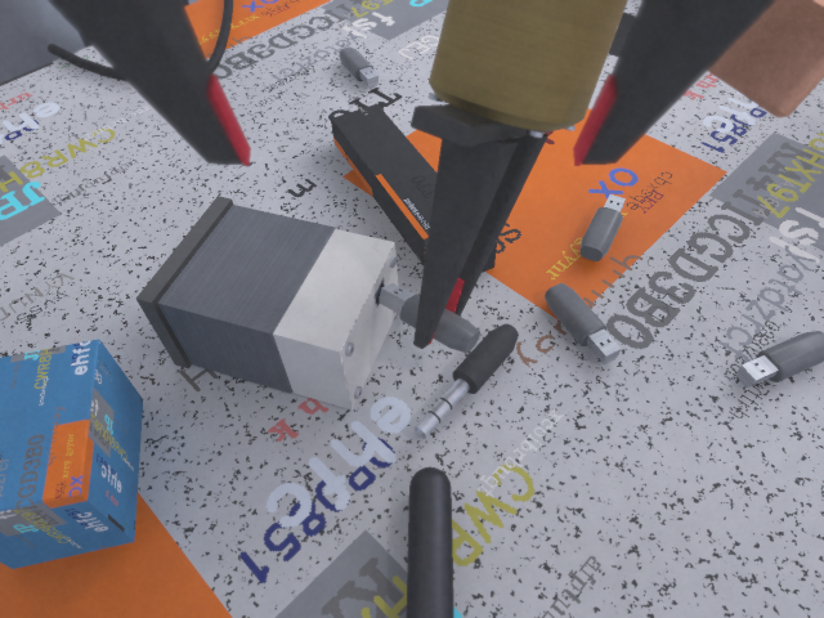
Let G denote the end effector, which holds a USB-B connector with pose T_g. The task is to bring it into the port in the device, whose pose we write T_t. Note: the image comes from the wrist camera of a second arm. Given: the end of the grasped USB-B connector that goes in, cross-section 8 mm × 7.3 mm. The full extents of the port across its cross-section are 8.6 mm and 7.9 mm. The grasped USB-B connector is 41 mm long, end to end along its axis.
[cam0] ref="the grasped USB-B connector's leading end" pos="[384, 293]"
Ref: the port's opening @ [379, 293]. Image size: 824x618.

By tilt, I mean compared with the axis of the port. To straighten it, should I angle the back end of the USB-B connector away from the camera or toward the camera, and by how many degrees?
Away from the camera, 9 degrees
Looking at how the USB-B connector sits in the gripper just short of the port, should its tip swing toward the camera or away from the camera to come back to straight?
Its tip should swing 9° toward the camera.
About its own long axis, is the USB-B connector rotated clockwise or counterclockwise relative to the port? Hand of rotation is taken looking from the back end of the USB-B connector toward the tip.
clockwise
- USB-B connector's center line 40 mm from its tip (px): [469, 340]
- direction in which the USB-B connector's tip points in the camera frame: [-0.82, -0.45, 0.36]
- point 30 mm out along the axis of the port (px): [451, 311]
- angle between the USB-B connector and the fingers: 92°
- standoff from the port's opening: 2 mm
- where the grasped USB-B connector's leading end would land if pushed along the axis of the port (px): [379, 291]
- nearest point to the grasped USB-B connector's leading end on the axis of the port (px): [384, 295]
